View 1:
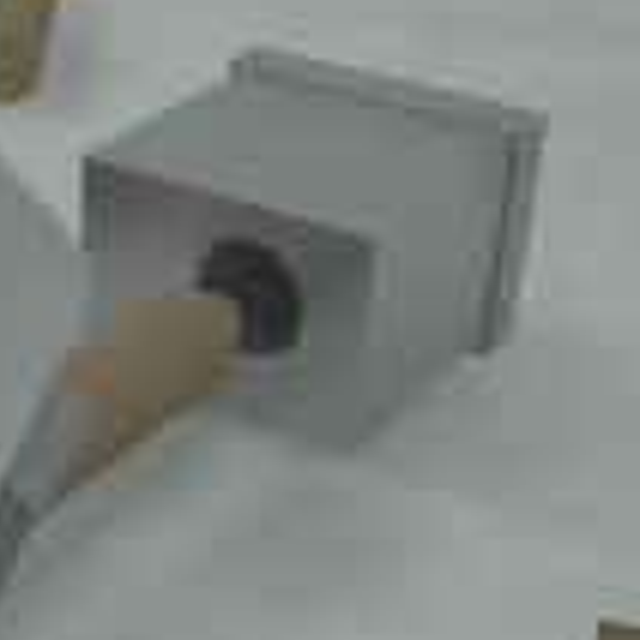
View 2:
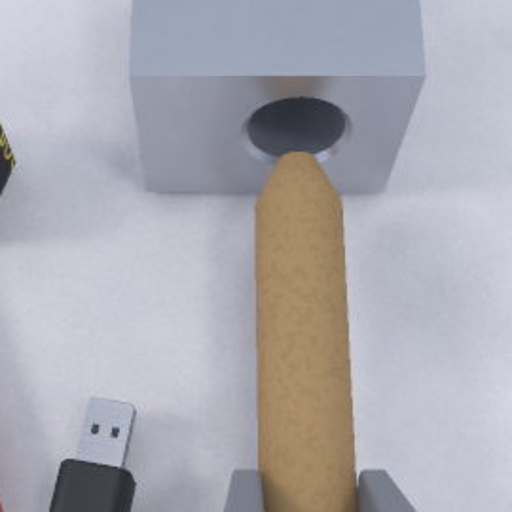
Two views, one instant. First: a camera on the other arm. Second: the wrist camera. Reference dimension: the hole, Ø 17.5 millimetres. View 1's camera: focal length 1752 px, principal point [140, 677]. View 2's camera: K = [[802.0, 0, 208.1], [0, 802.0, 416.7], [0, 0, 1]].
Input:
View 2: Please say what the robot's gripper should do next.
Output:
It's lined up and straight, so slide it straight in.
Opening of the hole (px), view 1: [243, 303]
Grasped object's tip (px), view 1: [220, 318]
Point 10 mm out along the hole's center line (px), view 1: [205, 329]
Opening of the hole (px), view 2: [296, 134]
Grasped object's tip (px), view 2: [296, 163]
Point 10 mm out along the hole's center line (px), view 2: [297, 183]
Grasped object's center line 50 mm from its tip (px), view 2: [305, 437]
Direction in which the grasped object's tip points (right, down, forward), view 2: [0.00, -0.96, 0.29]
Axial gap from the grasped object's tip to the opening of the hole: 6 mm
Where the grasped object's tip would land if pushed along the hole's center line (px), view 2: [296, 134]
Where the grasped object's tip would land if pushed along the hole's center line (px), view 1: [243, 303]
